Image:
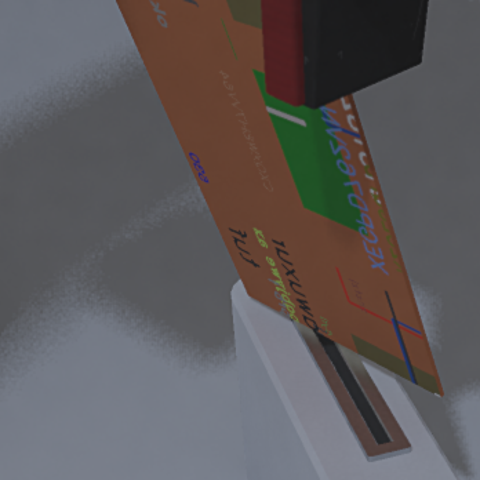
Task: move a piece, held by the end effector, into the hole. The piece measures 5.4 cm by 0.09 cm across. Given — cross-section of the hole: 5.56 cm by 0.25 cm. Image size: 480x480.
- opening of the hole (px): (334, 354)
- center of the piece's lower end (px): (340, 342)
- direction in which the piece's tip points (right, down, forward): [0.24, 0.64, 0.73]
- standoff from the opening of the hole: 2.0 mm
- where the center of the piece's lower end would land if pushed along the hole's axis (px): (340, 351)
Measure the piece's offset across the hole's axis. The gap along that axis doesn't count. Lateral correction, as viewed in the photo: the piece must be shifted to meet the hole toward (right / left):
Left
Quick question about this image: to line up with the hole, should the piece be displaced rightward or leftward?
It should be displaced leftward.
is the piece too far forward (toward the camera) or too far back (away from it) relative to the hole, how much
too far back, 1.0 mm
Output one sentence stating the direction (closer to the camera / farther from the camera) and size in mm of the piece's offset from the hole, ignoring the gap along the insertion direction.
The piece is 1.0 mm farther from the camera.
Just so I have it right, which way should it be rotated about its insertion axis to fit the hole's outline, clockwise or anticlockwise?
Clockwise
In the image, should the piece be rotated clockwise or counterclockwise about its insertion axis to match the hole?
clockwise
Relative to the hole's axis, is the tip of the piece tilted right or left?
right
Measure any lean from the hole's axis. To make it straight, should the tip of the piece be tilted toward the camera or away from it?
The tip should be tilted 9° toward the camera.
